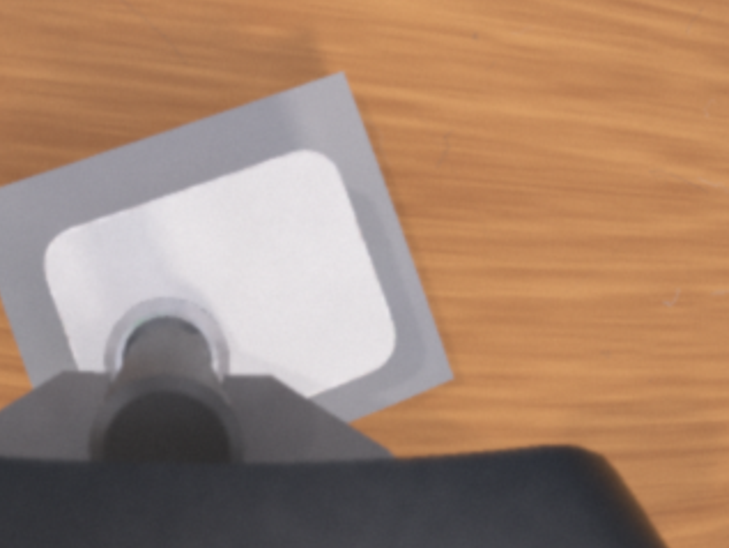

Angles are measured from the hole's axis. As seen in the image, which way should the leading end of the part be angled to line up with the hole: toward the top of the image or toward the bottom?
top

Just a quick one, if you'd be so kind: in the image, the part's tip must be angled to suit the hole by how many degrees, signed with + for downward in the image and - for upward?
-2°

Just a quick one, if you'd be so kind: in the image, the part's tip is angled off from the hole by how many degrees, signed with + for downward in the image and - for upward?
+2°
